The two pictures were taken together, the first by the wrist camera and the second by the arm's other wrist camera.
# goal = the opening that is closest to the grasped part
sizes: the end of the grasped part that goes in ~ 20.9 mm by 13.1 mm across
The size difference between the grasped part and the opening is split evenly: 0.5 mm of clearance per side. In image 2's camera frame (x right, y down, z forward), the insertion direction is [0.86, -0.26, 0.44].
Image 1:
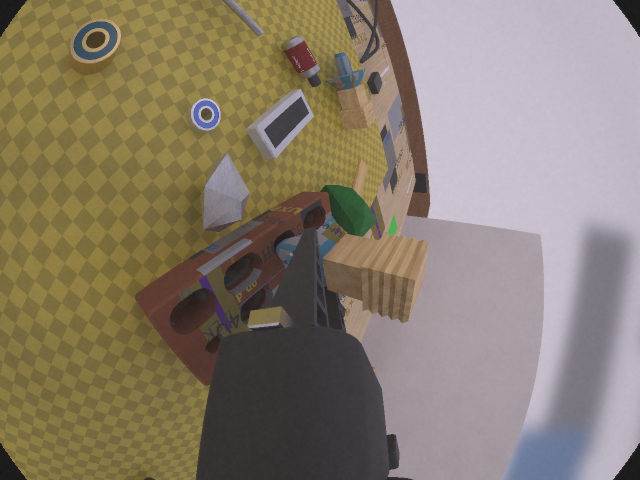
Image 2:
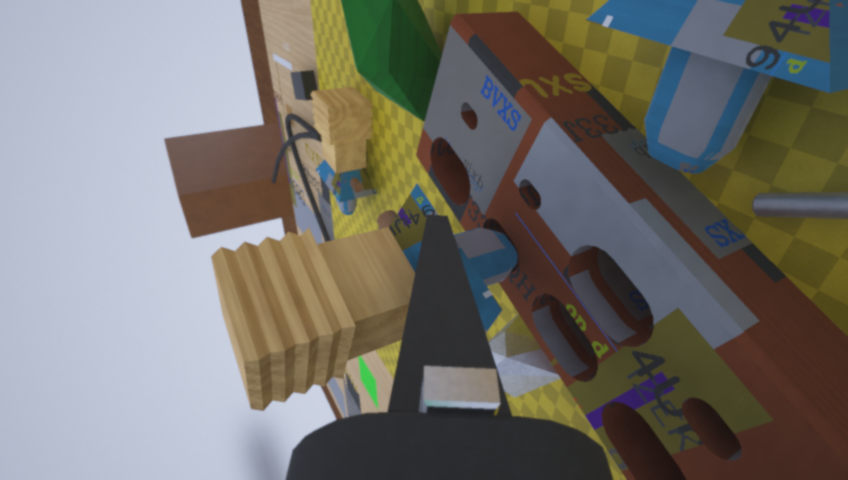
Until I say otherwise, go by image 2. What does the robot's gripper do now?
Swing the grasped part's back end 3 deg further from the camera, pivoting on its tip. Roll it 3 deg clockwise, as seen from its back end. Shift the grasped part 2 mm toward the top of the picture and 3 mm further from the camera. Then slide it straight in.
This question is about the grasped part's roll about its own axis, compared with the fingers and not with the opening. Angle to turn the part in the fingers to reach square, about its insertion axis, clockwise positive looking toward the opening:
-12°
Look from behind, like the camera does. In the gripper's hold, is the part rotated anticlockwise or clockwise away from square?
It's rotated clockwise by 12 degrees.
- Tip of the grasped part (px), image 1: (282, 247)
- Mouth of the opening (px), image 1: (284, 242)
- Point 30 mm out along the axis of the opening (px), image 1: (320, 249)
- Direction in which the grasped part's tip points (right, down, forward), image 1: [-0.83, -0.18, 0.52]
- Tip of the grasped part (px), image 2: (505, 249)
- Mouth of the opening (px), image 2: (499, 245)
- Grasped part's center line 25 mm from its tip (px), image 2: (446, 267)
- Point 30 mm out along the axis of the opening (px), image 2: (428, 268)
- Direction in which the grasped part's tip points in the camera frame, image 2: [0.85, -0.23, 0.48]
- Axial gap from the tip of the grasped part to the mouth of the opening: 0 mm
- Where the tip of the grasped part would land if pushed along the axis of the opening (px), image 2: (506, 249)
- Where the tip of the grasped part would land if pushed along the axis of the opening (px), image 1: (282, 246)
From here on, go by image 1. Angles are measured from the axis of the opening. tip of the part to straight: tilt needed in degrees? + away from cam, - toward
+2°
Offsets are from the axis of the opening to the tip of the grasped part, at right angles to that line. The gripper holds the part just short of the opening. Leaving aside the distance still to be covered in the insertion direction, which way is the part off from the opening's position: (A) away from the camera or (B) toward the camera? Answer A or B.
B
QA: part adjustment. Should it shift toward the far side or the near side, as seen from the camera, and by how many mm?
Far side, 1 mm
